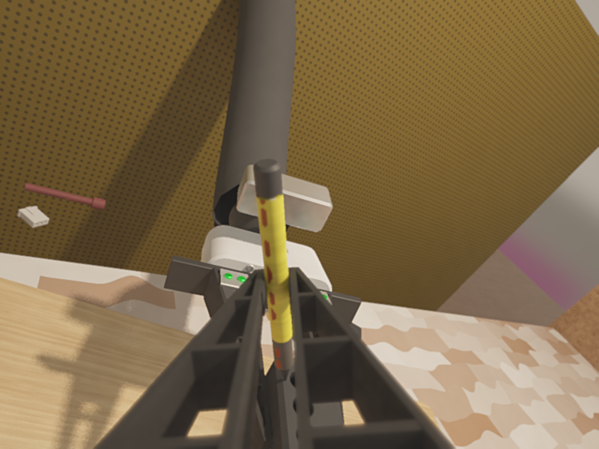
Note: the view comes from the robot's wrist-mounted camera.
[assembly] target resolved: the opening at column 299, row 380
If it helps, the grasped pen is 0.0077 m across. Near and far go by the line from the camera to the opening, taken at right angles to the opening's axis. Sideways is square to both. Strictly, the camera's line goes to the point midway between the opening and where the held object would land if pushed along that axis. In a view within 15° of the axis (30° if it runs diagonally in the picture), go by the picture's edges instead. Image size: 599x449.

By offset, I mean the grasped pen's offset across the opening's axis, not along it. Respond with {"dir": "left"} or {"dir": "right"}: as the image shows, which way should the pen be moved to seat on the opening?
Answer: {"dir": "right"}
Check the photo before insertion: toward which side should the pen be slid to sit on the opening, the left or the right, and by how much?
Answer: The right, 5 mm
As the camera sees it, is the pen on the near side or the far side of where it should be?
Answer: the near side
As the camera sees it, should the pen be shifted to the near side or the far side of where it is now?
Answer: the far side
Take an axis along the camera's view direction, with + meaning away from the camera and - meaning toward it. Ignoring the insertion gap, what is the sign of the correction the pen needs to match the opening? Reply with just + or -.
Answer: +
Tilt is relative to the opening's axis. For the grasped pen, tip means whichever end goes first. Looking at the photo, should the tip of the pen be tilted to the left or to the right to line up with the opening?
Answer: To the left.
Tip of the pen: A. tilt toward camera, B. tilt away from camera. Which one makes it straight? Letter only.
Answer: A
